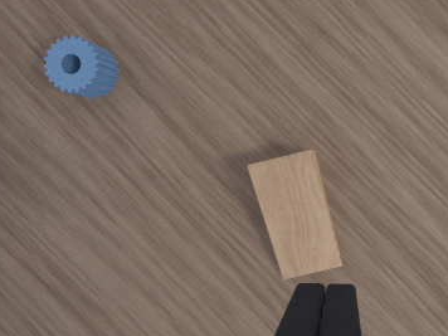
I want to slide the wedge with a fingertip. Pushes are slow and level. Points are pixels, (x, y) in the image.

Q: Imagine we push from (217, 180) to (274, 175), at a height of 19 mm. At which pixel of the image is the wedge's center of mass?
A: (293, 201)

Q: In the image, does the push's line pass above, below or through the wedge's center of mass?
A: Above it

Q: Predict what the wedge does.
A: It slides, and turns clockwise by about 20° (seen from above).
